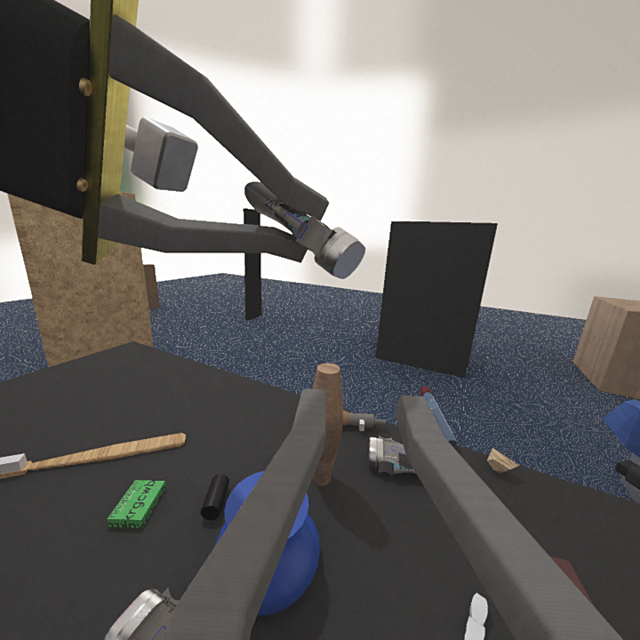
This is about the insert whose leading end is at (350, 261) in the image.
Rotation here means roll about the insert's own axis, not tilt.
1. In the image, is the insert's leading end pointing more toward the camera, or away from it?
Toward
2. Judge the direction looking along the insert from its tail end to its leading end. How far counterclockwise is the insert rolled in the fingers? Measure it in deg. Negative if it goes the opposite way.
16
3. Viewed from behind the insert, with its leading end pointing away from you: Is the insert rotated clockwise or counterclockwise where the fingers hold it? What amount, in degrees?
16 degrees counterclockwise
